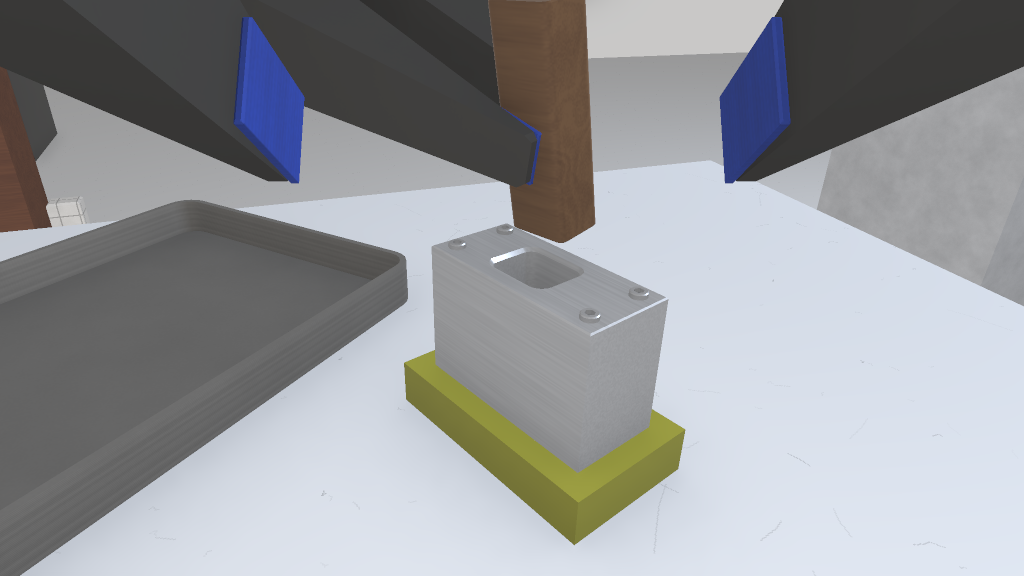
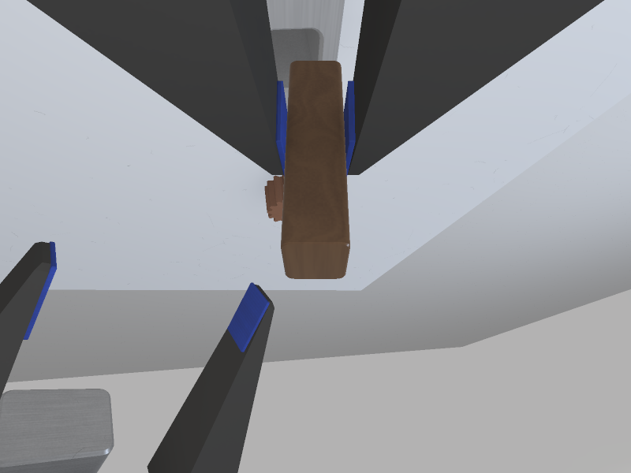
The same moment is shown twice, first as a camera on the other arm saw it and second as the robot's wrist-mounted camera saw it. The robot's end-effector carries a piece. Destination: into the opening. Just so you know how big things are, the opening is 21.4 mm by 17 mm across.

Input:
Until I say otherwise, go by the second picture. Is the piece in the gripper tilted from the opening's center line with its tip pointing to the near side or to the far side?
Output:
Far side

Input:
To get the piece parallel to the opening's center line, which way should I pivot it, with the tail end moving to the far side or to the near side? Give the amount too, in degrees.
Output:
Far side, 3 degrees

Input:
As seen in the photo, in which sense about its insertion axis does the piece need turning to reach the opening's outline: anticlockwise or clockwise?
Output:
clockwise

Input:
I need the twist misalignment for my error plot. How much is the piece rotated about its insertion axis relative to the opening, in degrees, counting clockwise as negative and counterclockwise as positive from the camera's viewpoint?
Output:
3°

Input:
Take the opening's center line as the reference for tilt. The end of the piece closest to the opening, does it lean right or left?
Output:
It leans right.

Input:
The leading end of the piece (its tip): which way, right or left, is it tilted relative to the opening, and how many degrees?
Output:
Right, 8°

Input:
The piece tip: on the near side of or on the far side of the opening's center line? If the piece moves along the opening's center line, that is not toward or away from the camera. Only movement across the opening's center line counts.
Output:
Far side

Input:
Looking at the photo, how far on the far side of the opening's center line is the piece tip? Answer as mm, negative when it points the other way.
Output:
1.5

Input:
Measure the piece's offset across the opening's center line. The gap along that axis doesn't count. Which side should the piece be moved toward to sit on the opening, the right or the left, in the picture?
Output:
left

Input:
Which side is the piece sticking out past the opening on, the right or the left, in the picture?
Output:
right
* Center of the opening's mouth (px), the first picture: [536, 266]
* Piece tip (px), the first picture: [554, 225]
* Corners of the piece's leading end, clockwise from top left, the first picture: [510, 226], [547, 206], [599, 223], [562, 245]
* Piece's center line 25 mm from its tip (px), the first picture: [547, 138]
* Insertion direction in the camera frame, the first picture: [-0.02, 0.89, 0.46]
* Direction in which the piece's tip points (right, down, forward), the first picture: [0.11, 0.84, 0.53]
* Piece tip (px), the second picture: [315, 87]
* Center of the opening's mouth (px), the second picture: [292, 63]
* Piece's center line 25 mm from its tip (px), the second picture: [315, 149]
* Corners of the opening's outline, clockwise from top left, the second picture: [263, 32], [321, 30], [316, 88], [267, 91]
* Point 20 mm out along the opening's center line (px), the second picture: [300, 109]
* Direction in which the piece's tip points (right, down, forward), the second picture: [0.00, -0.87, 0.49]
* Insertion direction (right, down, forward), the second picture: [-0.14, -0.88, 0.45]
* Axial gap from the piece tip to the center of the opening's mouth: 11.2 mm
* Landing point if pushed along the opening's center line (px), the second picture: [310, 63]
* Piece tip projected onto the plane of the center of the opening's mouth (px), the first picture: [552, 261]

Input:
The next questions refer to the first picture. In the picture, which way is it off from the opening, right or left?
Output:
right

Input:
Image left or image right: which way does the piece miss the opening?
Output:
Image right
